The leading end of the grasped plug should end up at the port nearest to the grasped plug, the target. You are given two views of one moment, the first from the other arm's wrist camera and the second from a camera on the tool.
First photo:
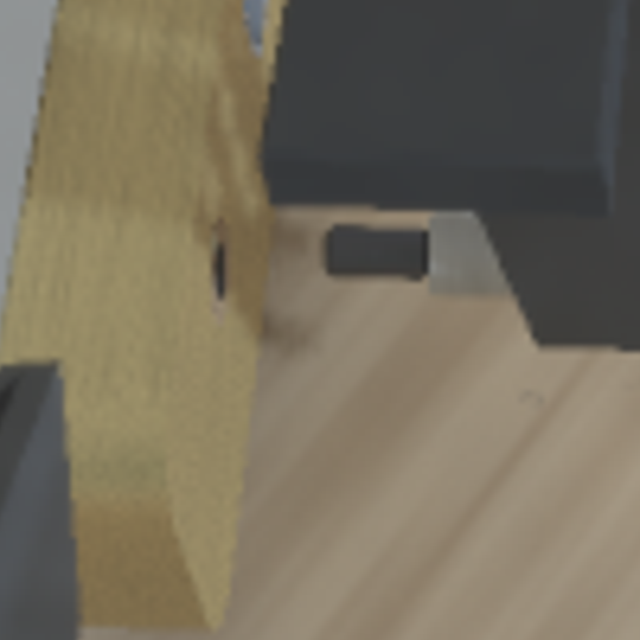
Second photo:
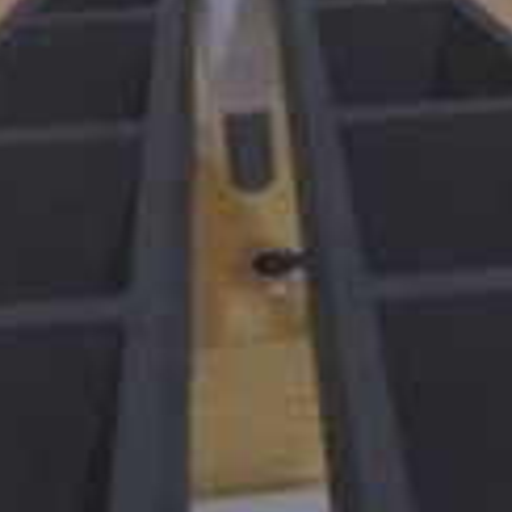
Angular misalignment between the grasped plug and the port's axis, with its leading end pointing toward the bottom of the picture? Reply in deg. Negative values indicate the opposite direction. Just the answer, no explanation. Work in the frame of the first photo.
0
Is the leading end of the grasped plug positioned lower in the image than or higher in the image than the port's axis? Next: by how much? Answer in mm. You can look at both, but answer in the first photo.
Higher, 2.3 mm
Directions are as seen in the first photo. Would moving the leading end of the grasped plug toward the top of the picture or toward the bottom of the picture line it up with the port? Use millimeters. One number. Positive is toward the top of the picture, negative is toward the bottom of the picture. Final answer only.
-2.3
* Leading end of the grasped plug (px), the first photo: (325, 251)
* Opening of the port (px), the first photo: (219, 272)
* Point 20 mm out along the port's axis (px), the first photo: (413, 275)
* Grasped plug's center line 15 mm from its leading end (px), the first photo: (470, 254)
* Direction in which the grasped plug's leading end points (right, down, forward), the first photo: [-1.00, -0.02, 0.04]
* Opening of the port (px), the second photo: (277, 263)
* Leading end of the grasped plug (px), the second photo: (253, 185)
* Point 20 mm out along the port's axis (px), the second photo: (263, 105)
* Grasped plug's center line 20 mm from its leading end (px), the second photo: (238, 21)
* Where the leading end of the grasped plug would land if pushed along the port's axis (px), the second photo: (261, 271)
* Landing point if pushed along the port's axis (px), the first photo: (220, 249)
